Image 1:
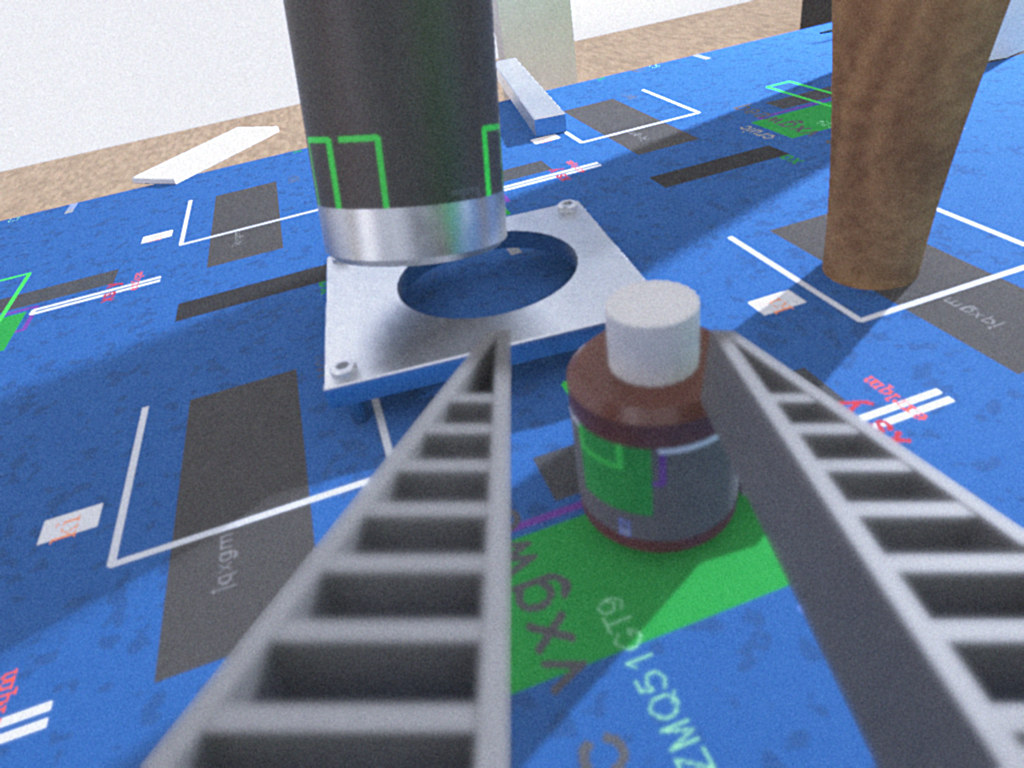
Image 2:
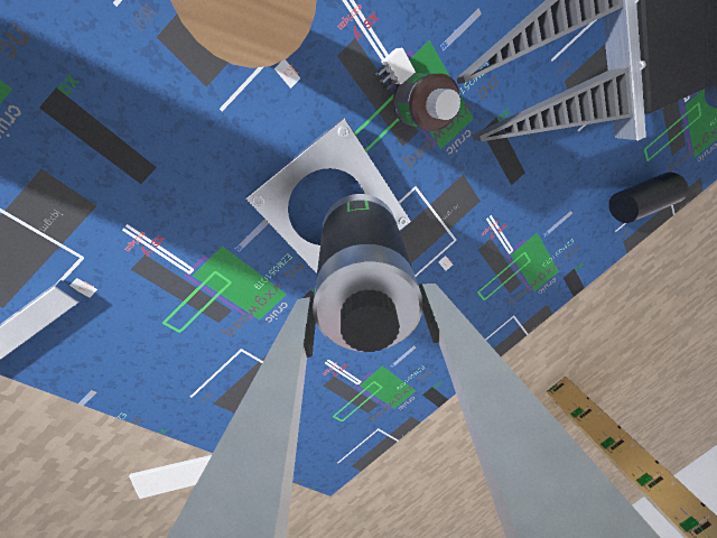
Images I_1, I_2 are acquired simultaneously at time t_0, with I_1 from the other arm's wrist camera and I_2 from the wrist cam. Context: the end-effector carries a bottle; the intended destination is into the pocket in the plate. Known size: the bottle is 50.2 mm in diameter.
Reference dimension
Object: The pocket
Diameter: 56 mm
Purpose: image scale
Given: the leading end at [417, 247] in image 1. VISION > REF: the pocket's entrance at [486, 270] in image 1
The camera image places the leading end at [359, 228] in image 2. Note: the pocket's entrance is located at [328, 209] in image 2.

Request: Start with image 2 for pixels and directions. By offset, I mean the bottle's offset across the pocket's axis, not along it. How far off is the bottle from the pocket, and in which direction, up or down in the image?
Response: 10.4 mm down
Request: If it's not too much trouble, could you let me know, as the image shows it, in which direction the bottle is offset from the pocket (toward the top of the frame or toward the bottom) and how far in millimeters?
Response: Toward the bottom of the frame, 10.4 mm
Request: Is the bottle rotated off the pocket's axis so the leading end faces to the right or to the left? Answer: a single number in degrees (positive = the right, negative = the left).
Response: +14.3
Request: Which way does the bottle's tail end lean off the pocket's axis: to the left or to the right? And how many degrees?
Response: left, 14.3 deg
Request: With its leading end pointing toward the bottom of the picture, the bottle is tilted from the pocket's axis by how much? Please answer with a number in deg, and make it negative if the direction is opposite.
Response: -0.8
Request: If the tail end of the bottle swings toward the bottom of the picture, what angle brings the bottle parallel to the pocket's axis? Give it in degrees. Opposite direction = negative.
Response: -0.8
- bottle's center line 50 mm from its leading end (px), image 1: [395, 48]
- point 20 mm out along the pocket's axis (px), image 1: [475, 208]
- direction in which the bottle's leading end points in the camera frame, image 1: [0.06, 0.92, 0.39]
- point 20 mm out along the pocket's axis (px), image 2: [335, 218]
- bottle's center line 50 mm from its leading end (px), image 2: [363, 263]
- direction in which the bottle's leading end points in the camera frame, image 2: [-0.04, -0.50, 0.87]
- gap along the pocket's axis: 15.9 mm
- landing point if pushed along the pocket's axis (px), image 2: [353, 220]
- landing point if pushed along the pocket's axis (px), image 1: [430, 297]
